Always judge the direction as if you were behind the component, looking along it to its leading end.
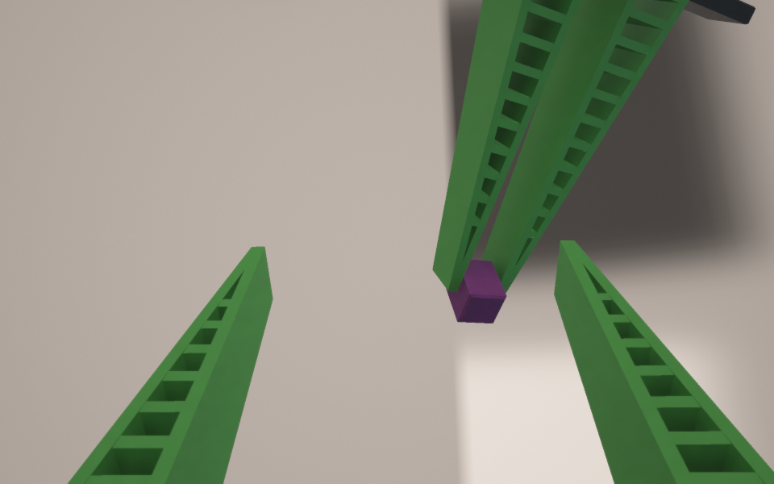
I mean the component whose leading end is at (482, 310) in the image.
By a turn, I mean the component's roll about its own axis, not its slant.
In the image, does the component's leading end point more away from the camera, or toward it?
toward
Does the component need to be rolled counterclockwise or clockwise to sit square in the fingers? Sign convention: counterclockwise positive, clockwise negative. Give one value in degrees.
8
